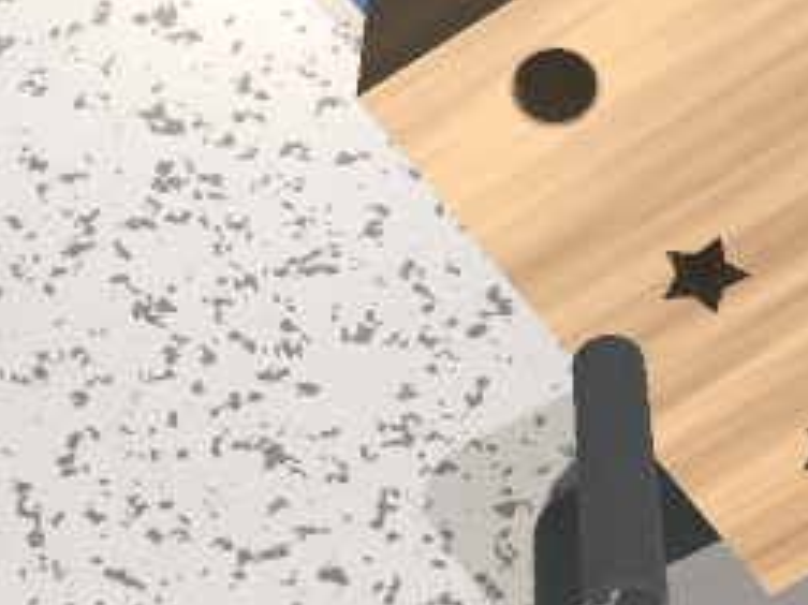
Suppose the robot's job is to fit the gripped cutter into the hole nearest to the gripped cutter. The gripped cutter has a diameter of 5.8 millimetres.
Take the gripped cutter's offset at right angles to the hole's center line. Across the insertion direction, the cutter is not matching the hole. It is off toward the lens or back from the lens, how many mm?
Back from the lens, 2.3 mm.

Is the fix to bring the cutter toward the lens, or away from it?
Toward the lens, 2.3 mm.

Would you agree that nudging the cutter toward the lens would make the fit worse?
No

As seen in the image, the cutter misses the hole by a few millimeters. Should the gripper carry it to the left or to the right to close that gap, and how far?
To the left, 3.1 mm
